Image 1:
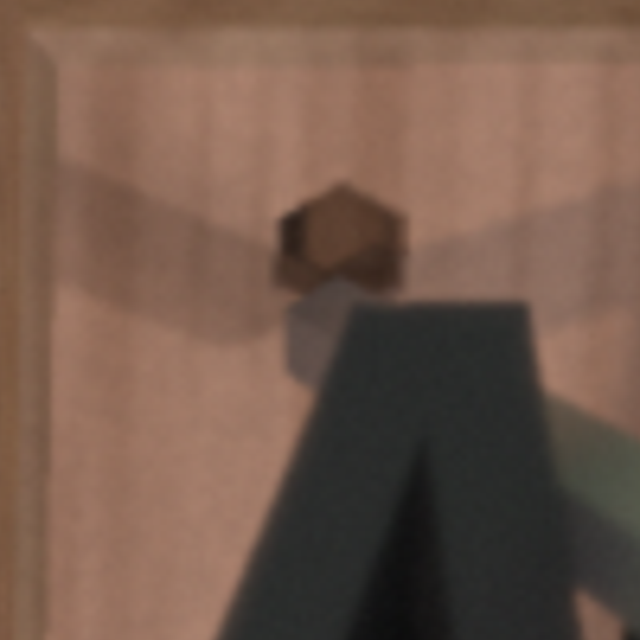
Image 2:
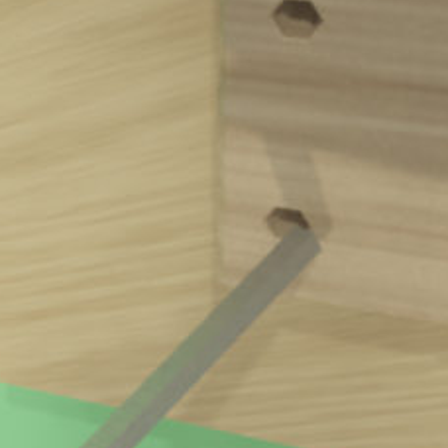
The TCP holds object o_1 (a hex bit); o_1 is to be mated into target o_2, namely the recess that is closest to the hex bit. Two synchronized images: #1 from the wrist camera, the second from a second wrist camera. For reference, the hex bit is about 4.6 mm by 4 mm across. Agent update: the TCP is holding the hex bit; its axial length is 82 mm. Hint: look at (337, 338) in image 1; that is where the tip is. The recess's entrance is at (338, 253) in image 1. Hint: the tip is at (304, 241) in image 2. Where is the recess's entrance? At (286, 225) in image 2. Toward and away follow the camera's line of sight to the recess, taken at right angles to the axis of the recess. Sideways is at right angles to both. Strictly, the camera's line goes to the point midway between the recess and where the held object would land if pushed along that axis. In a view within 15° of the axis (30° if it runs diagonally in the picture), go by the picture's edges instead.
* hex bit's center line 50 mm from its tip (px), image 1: (560, 480)
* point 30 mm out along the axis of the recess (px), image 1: (452, 554)
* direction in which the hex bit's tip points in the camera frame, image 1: [-0.01, -0.05, 1.00]
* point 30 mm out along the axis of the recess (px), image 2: (203, 403)
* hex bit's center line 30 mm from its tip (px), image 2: (152, 400)
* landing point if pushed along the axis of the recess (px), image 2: (309, 230)
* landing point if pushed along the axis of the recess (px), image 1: (331, 320)
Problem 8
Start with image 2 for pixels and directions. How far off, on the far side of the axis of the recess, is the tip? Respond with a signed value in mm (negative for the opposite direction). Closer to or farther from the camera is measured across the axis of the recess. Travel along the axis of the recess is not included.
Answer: -0.6
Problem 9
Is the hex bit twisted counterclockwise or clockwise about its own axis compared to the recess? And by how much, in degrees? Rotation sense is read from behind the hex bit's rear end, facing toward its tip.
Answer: 0 degrees
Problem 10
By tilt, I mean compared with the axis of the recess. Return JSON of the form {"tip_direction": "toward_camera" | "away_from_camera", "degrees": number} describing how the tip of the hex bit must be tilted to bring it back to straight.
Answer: {"tip_direction": "away_from_camera", "degrees": 4}
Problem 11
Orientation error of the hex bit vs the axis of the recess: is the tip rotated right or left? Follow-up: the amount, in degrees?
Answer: right, 14 degrees
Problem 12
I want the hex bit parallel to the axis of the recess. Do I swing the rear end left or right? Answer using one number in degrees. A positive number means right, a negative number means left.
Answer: +14
